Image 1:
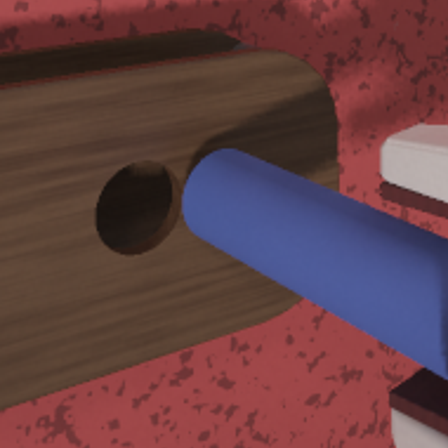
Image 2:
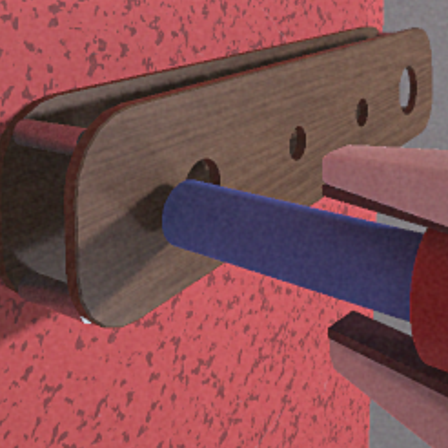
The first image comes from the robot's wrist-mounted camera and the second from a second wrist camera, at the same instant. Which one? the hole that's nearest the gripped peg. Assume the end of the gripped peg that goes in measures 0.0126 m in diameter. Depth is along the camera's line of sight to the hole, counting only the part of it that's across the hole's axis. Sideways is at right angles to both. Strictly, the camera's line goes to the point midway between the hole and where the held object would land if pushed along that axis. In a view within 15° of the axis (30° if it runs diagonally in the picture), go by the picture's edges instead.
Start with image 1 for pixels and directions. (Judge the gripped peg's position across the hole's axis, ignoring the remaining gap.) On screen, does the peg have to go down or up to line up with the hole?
Down
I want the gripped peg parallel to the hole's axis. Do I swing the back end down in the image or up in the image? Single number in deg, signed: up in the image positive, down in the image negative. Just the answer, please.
-3
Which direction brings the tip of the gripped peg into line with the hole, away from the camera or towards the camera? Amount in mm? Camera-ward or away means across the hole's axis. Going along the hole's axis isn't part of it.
towards, 7.5 mm
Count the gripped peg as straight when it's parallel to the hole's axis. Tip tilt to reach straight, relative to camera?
4° away from the camera.
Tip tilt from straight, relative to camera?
4° toward the camera.
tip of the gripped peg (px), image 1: (221, 194)
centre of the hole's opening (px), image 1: (139, 207)
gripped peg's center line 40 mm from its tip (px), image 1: (431, 298)
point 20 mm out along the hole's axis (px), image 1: (209, 257)
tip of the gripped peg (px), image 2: (185, 212)
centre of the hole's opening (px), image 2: (202, 189)
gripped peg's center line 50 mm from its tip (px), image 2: (422, 278)
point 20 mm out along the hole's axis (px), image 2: (282, 205)
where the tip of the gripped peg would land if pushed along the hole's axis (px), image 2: (169, 209)
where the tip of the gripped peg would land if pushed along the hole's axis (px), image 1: (207, 185)
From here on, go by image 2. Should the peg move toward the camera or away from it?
away
